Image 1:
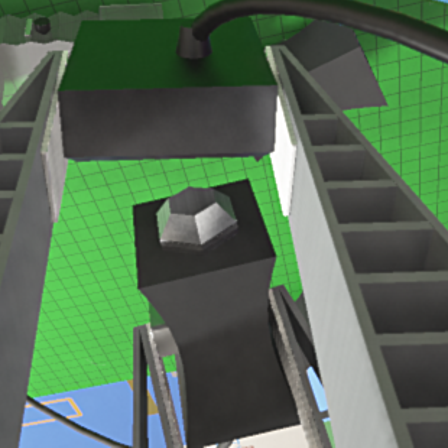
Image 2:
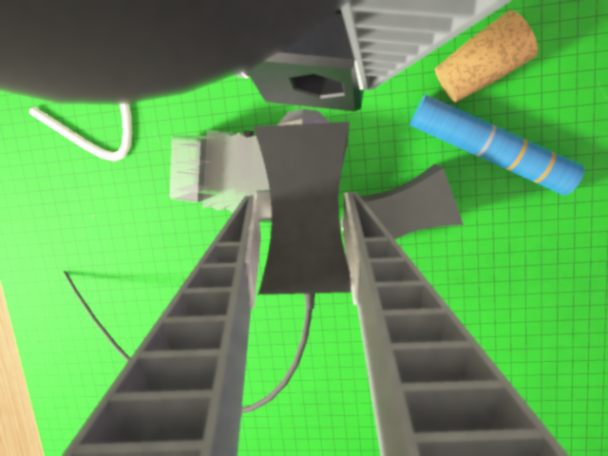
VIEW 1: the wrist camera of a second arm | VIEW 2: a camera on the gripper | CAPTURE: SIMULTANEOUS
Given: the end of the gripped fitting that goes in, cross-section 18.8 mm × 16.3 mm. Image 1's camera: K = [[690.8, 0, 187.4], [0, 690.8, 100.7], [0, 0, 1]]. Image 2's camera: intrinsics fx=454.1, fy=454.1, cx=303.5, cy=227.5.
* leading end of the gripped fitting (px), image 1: [191, 200]
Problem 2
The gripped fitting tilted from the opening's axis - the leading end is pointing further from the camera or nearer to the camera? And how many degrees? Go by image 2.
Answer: 0°
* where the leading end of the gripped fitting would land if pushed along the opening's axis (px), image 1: [190, 143]
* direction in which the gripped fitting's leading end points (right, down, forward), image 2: [-0.03, -1.00, 0.06]
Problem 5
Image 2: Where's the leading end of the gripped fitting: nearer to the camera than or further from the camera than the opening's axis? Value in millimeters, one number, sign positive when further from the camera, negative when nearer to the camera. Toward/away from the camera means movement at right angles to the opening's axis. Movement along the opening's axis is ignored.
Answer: -10.1
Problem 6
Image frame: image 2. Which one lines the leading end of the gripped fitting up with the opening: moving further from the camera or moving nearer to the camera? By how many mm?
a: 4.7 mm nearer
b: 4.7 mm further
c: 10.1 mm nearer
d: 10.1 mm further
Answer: d
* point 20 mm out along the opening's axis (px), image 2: [308, 142]
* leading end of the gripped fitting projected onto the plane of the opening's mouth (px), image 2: [310, 73]
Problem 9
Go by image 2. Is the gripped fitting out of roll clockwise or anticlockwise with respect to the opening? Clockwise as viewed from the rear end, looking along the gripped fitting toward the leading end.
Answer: clockwise
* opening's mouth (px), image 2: [317, 86]
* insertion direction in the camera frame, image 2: [0.16, -0.99, 0.07]
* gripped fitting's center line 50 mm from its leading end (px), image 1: [231, 367]
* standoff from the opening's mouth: 13.6 mm
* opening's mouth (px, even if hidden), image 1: [194, 121]
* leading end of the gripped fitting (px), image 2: [303, 114]
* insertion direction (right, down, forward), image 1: [-0.01, -0.91, -0.41]
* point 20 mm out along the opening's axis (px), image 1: [195, 199]
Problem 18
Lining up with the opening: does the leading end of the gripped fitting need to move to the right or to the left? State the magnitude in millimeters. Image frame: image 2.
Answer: right, 3.1 mm
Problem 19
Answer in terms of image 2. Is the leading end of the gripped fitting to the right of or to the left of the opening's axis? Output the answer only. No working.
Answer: left
